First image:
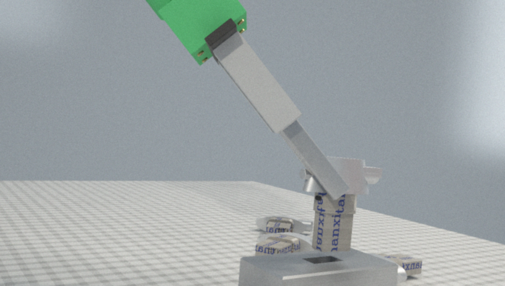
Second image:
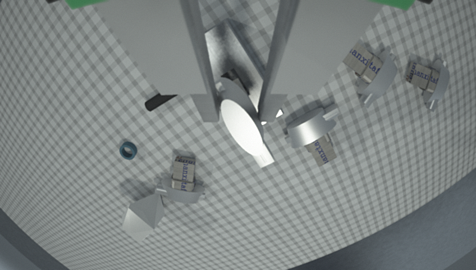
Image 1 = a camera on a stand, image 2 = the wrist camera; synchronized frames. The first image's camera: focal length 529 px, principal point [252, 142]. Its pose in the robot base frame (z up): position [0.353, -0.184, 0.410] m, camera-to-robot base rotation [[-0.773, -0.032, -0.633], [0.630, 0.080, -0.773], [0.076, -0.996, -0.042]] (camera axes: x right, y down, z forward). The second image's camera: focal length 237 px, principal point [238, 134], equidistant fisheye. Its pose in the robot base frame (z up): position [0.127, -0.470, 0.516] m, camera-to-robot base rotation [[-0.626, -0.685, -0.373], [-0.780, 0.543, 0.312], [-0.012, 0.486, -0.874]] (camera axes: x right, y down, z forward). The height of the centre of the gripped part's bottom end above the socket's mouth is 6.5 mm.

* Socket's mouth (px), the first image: [322, 259]
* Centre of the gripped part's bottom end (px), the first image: [330, 249]
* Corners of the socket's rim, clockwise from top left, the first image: [301, 258], [331, 255], [343, 260], [314, 263]
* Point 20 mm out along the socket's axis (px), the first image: [325, 231]
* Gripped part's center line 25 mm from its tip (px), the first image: [334, 214]
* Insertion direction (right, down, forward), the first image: [-0.08, 1.00, 0.04]
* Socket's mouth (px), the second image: [235, 84]
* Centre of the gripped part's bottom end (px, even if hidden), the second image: [238, 92]
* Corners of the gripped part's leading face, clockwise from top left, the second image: [226, 84], [237, 78], [251, 100], [240, 106]
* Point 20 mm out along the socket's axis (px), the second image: [234, 91]
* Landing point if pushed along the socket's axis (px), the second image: [239, 90]
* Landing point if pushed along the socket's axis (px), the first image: [330, 259]
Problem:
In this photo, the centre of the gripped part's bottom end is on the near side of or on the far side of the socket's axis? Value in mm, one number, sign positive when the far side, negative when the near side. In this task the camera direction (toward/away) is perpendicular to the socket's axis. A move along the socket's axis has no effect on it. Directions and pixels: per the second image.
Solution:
5.4
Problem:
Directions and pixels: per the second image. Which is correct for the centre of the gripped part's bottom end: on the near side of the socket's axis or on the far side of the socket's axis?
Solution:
Far side
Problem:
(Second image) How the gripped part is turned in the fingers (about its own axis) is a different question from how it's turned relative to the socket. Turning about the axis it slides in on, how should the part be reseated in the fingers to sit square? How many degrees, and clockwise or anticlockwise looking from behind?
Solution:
30 degrees clockwise
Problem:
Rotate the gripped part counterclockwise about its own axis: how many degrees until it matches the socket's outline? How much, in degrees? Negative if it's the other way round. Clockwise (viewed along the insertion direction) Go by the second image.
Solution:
2
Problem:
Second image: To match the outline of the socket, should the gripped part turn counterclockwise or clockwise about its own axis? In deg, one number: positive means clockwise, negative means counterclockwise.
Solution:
-2
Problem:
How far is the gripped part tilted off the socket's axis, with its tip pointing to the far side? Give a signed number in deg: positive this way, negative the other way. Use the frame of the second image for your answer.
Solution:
-1
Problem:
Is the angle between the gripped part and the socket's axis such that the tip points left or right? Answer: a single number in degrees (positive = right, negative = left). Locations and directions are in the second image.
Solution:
-3
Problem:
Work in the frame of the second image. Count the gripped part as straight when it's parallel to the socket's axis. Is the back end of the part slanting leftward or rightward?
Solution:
It slants rightward.
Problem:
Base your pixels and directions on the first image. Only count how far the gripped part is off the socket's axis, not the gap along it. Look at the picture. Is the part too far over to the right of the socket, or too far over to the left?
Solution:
right
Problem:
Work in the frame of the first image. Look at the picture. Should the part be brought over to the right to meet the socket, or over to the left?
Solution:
left
